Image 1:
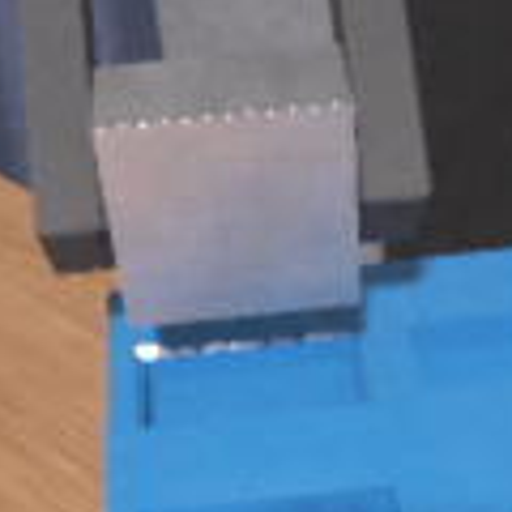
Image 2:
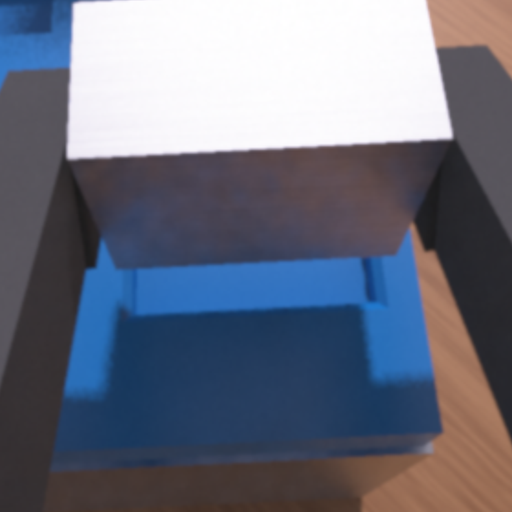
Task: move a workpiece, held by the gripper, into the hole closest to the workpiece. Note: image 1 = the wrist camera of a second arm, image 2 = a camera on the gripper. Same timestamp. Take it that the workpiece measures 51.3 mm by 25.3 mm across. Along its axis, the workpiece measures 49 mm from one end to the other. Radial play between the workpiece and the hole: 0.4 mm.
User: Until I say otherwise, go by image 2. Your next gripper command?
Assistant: It's lined up and straight, so push it straight in.
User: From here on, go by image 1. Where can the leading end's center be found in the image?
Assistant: (240, 281)
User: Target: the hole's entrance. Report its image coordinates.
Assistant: (251, 374)
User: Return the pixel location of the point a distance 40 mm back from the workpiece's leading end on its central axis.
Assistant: (223, 124)
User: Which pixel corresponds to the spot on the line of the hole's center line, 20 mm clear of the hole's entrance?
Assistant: (243, 309)
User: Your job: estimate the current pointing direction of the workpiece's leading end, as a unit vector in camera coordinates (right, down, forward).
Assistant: [0.06, 0.71, 0.70]
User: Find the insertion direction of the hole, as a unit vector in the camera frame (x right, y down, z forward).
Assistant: [0.06, 0.71, 0.70]
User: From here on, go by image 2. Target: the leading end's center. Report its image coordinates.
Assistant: (251, 198)
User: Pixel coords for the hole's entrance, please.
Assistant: (250, 246)
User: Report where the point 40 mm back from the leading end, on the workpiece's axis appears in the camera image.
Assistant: (252, 97)
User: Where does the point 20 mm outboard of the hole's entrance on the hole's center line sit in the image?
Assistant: (251, 213)
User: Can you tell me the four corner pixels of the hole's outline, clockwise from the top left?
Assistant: (131, 197), (362, 185), (378, 299), (131, 312)
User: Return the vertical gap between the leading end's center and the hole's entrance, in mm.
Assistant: 27.8 mm
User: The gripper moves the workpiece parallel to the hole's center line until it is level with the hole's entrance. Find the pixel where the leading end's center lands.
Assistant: (250, 246)
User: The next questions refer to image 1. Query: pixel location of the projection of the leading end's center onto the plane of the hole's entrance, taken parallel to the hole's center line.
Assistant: (251, 374)
